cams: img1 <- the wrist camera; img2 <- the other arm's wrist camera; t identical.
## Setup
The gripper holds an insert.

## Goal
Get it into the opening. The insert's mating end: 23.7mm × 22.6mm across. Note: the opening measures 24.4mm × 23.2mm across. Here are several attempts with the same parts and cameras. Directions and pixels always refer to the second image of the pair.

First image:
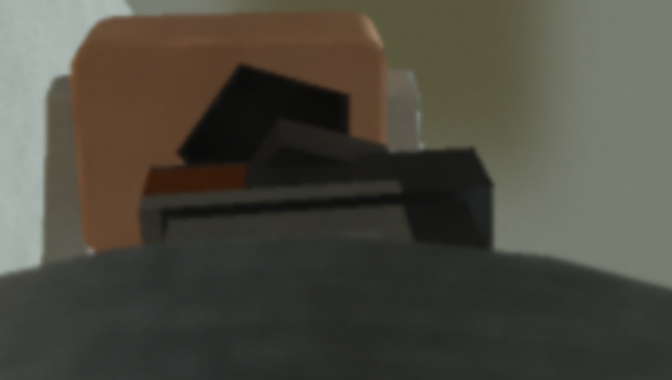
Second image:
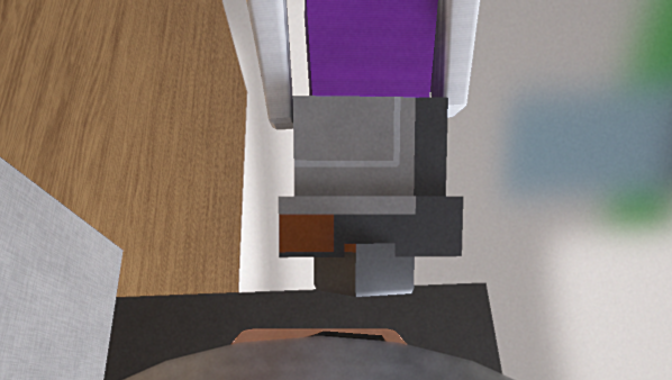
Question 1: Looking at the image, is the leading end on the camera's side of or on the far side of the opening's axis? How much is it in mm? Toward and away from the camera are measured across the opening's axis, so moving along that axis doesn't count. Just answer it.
1.3 mm to the camera's side
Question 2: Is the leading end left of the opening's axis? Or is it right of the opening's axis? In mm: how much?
5.4 mm right
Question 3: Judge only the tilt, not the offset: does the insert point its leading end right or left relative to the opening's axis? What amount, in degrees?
0 degrees
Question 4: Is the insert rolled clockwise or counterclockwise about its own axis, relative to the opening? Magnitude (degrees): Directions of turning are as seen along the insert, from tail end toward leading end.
2 degrees counterclockwise
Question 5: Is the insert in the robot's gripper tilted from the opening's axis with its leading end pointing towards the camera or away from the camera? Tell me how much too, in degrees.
0 degrees
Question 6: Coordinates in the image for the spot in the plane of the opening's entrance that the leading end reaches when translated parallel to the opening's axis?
(364,345)

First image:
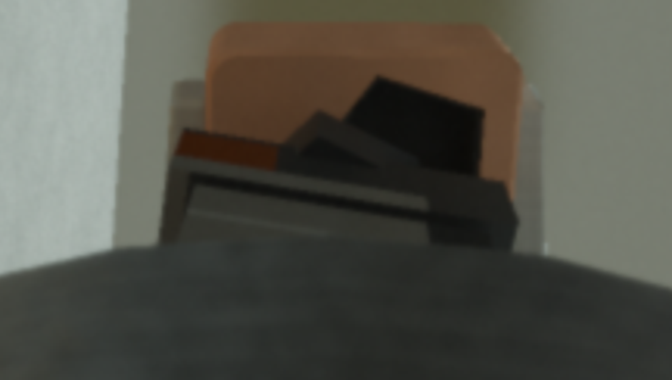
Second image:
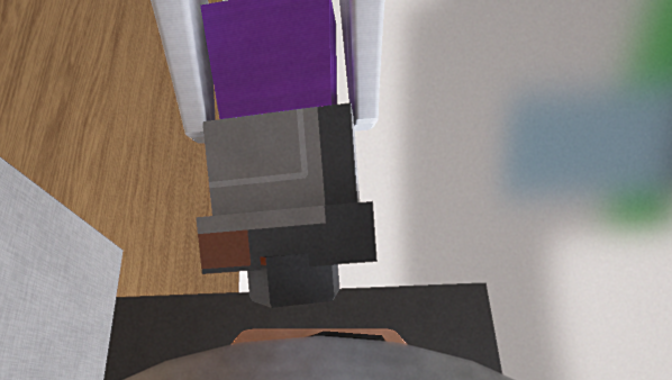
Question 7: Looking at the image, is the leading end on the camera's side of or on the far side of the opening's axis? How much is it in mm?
0.2 mm to the far side
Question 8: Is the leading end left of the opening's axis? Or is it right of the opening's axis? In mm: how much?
11.2 mm left
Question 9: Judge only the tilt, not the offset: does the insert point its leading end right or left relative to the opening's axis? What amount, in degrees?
5 degrees right
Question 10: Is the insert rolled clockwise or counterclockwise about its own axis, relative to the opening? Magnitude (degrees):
8 degrees clockwise
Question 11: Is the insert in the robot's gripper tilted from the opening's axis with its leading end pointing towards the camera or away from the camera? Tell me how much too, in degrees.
0 degrees
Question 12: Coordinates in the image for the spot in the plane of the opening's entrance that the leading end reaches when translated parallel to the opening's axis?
(297,343)

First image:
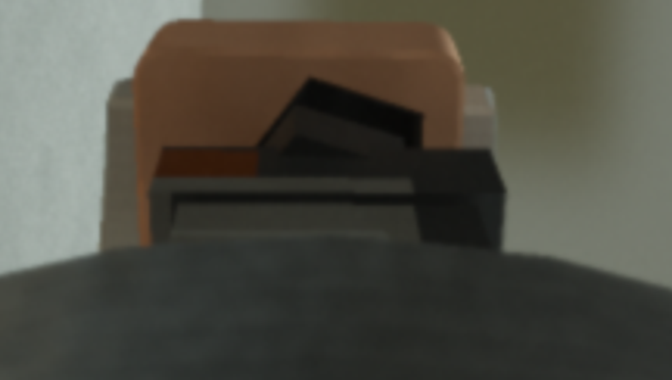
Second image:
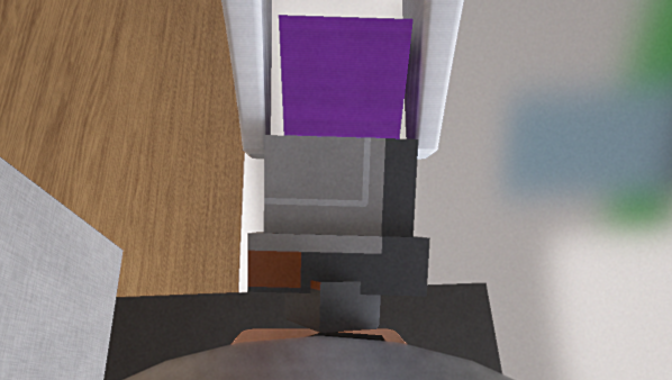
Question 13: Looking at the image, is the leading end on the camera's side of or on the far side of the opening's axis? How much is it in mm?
0.2 mm to the camera's side
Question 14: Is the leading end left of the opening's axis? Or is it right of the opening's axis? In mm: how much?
2.0 mm left
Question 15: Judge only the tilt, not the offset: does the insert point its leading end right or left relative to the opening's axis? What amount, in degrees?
2 degrees left
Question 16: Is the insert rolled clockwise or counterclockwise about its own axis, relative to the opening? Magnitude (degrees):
0 degrees
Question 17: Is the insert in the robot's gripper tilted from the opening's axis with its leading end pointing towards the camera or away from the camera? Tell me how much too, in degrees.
1 degree away
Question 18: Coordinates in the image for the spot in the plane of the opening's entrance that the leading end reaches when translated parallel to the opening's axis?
(334,343)

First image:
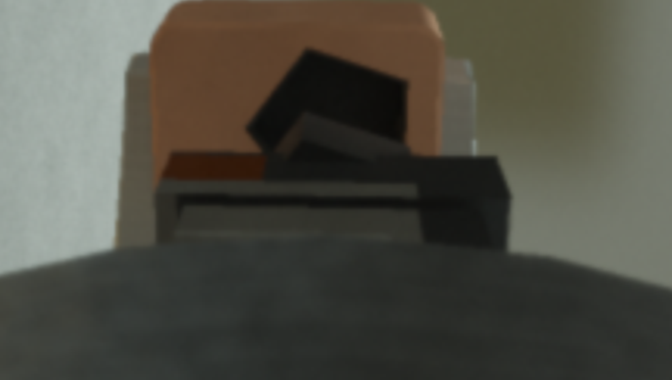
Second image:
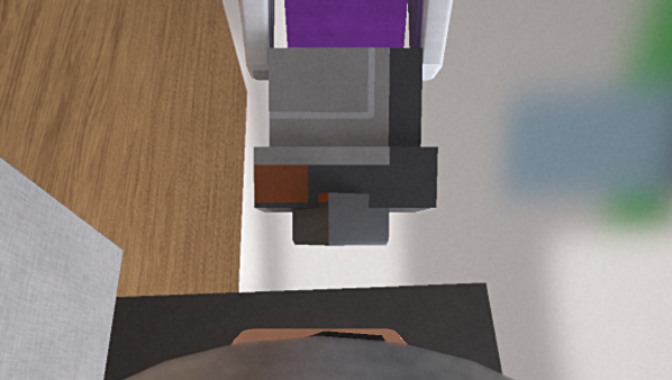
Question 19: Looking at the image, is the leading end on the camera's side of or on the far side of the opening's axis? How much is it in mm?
0.0 mm
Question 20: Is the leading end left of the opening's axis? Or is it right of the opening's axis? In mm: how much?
0.0 mm
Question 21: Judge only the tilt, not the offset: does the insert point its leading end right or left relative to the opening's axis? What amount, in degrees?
0 degrees
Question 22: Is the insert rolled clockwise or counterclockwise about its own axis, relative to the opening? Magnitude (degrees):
0 degrees
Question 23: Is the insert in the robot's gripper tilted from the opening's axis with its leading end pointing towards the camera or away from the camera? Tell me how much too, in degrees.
0 degrees
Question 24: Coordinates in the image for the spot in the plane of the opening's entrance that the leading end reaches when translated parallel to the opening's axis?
(342,343)

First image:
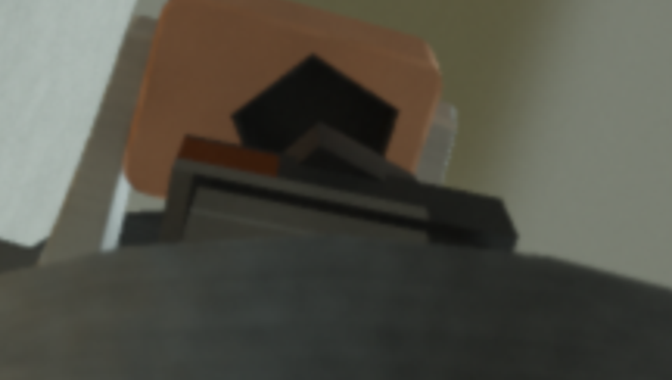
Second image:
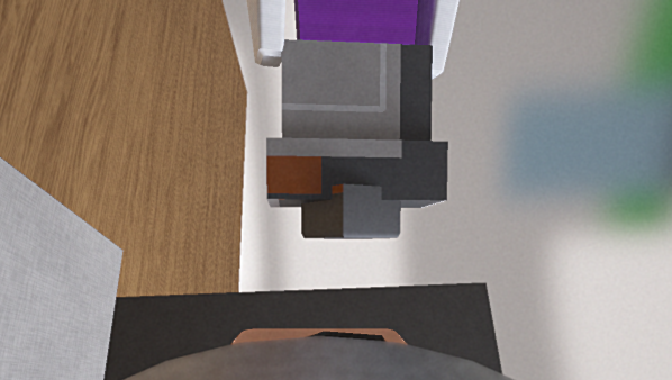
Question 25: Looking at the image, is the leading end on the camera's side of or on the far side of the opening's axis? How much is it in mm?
0.2 mm to the far side
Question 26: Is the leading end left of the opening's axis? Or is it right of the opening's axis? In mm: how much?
2.3 mm right
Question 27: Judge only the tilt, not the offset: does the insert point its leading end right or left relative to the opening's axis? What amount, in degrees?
0 degrees
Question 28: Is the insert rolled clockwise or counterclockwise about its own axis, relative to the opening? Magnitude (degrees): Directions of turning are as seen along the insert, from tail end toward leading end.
4 degrees counterclockwise
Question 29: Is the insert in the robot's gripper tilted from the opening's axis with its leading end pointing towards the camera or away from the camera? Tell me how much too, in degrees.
2 degrees towards
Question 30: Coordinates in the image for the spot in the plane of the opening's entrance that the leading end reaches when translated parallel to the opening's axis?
(351,343)

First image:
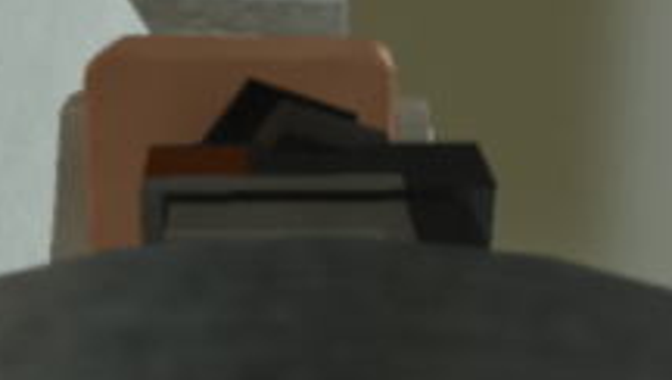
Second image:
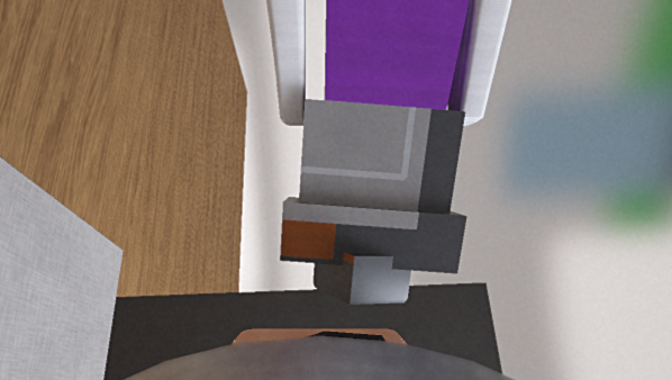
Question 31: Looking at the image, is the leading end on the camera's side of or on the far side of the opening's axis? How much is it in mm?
2.4 mm to the far side
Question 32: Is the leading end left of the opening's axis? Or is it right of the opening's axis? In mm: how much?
4.7 mm right
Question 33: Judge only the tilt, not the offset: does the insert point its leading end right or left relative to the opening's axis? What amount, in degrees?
5 degrees left
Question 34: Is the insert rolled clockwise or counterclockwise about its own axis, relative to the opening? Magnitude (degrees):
0 degrees
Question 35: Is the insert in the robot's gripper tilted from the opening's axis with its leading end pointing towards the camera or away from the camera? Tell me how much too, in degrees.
9 degrees away
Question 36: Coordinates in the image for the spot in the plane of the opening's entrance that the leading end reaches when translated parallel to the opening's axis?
(360,341)
